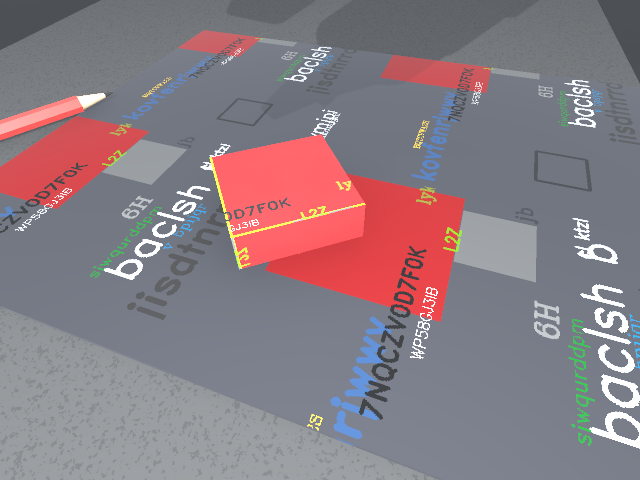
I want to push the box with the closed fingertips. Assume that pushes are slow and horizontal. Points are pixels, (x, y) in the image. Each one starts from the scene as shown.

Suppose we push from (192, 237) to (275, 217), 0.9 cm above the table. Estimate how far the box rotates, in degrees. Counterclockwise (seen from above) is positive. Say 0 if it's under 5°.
37

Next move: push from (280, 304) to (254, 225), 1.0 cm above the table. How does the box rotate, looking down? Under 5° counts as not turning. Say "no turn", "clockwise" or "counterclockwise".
clockwise

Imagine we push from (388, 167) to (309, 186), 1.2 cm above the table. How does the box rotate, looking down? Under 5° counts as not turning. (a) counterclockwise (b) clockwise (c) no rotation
c

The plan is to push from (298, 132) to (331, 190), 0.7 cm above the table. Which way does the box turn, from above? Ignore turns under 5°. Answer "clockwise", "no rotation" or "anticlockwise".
clockwise

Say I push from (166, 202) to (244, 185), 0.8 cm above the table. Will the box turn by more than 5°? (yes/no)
yes

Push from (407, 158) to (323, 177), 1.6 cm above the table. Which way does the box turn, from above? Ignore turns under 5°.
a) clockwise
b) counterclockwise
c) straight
c

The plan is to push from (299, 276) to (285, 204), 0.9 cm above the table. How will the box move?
It slides along with almost no turn.

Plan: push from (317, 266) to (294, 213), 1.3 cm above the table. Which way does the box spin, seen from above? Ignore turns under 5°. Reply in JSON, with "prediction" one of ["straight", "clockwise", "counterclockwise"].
{"prediction": "straight"}
